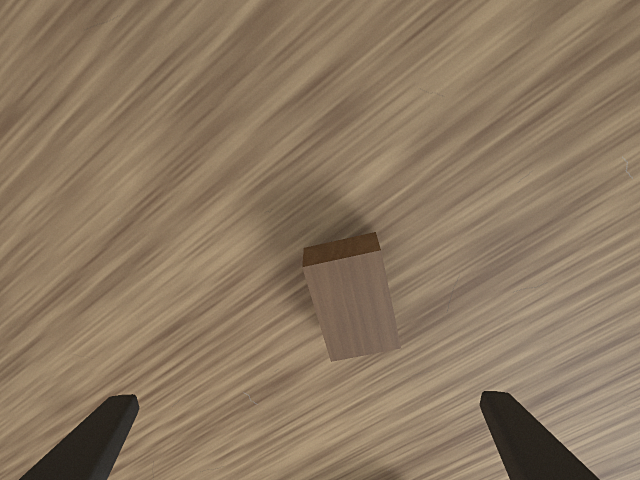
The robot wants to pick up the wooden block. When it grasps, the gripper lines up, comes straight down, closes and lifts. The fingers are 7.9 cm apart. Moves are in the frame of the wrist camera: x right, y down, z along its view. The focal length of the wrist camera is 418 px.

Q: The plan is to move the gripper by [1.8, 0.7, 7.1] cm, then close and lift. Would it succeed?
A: No

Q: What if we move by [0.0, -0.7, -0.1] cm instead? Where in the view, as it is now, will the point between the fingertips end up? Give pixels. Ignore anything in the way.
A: [308, 371]

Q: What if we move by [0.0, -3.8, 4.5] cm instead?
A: [312, 237]
